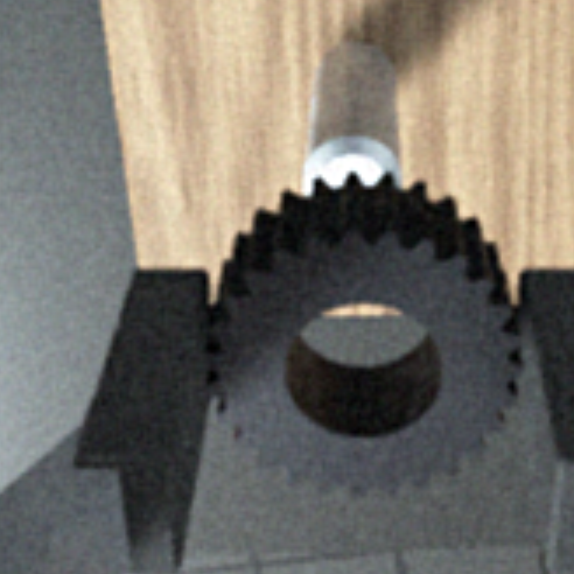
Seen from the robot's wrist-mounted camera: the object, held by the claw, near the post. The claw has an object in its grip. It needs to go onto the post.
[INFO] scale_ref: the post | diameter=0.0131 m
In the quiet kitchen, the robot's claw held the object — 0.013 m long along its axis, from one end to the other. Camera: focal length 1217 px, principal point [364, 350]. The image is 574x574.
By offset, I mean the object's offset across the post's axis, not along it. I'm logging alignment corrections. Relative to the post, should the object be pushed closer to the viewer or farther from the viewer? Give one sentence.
It should be pushed farther from the viewer.

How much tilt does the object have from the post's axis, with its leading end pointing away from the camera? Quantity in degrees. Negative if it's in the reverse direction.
-0.4

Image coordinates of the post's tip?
[352, 188]

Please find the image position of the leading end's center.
[363, 305]

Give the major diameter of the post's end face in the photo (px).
69 px

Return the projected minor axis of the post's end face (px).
63 px

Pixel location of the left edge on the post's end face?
[318, 188]

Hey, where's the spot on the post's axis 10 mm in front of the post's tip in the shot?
[352, 221]

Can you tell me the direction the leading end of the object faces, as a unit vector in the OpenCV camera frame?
[-0.01, -0.53, 0.85]

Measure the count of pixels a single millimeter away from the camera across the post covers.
7.0

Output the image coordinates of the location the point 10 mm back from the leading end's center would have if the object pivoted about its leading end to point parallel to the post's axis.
[363, 355]
